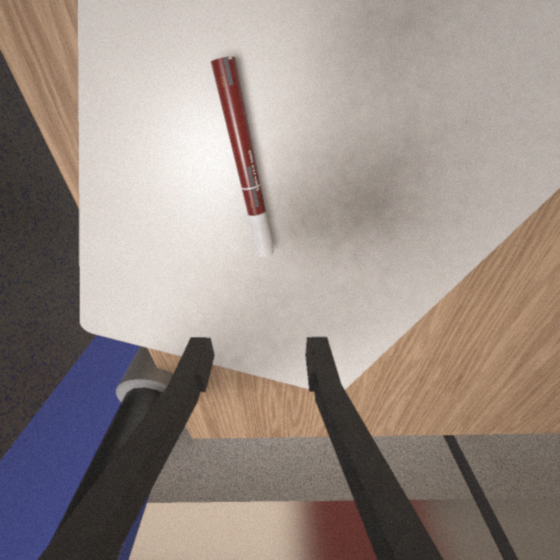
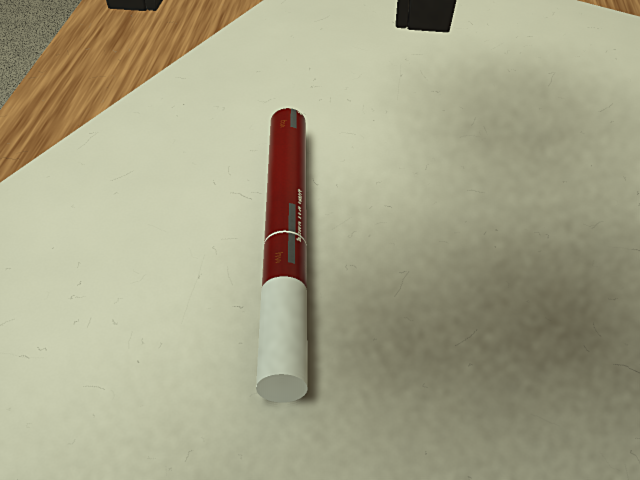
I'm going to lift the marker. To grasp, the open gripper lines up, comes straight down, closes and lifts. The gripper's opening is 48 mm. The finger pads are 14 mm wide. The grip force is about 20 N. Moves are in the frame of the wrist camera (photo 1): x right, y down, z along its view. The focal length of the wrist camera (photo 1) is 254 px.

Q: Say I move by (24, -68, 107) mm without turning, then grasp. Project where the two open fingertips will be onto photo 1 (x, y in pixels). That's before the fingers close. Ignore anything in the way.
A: (269, 244) and (320, 244)

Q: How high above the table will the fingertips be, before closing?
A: 4 mm

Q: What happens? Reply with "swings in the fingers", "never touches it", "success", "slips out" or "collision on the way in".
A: collision on the way in
